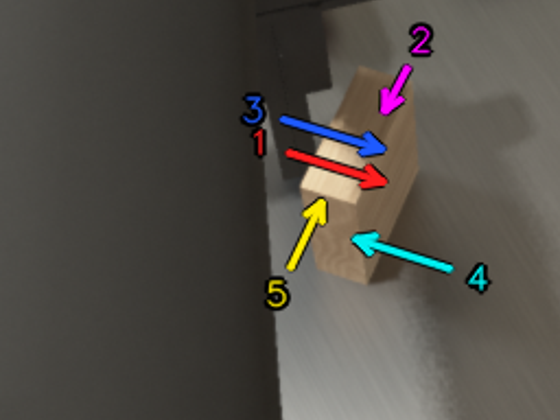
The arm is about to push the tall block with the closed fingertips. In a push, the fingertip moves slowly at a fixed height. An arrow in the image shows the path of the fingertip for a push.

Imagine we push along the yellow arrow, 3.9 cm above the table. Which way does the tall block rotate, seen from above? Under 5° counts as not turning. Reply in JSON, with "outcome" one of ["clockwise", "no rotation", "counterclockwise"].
{"outcome": "clockwise"}
